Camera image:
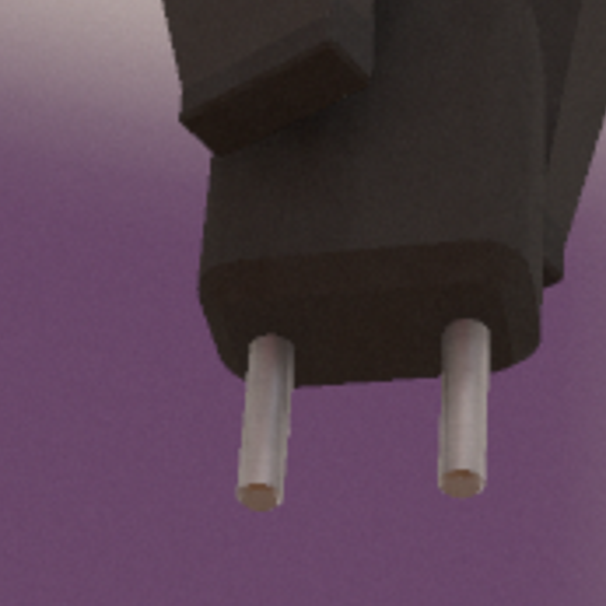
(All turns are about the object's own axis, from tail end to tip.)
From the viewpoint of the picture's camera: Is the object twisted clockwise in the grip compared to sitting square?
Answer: yes
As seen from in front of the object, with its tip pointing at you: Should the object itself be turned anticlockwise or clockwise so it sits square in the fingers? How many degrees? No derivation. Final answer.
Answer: anticlockwise, 25°
